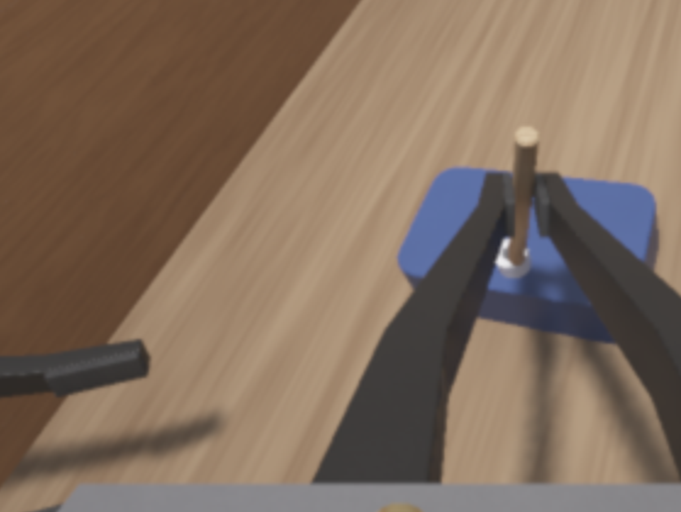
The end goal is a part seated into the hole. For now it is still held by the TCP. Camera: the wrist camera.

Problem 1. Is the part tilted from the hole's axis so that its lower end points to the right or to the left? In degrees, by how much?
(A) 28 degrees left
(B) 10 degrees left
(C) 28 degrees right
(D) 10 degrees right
B
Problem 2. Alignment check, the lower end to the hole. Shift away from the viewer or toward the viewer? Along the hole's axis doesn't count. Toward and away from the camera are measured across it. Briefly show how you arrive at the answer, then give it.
Lower end at (516, 258), hole at (510, 252)
Gap along the axis ≈ 2.0 mm
Pushed straight in, it lands at (517, 262)
Its miss has a component of 11.1 px toward the viewer
Scale that way ≈ 2.46 px/mm
Offset = 11.1 / 2.46 = 4.5 mm
So: away
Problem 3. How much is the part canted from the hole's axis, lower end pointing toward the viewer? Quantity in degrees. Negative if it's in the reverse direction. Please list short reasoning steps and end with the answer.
Lower end at (516, 258)
50 mm back along its center line: (523, 177)
If it were straight, that would be at (478, 155)
The difference has a component of 30.7 px toward the viewer
At about 2.67 px/mm, that's 30.7 / 2.67 = 11.5 mm
Its upper end leans asin(11.5 / 50) = 13° that way, so its lower end points away from the viewer
So: -13
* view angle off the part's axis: 25 degrees
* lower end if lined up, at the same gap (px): (509, 249)
